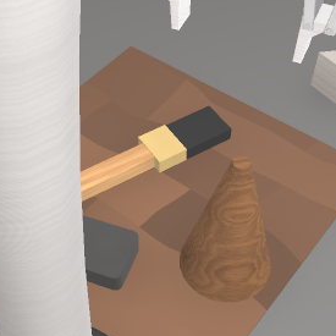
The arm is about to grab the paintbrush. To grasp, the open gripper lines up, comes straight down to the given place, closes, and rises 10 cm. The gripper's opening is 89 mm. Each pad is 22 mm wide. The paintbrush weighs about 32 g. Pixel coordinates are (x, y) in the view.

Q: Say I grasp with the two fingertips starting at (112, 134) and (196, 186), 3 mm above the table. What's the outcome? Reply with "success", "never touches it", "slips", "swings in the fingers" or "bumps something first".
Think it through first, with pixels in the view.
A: Way in: clear.
The fingers overlap it by 10 mm from their tips.
Width at the pads: 35 mm
Once gripped, the pads press on it about 10° from head-on.
Weight: about 32 g
Center of mass: (150, 154), 1 mm horizontally from the middle of where it's gripped
The pads can hold that.
Answer: success
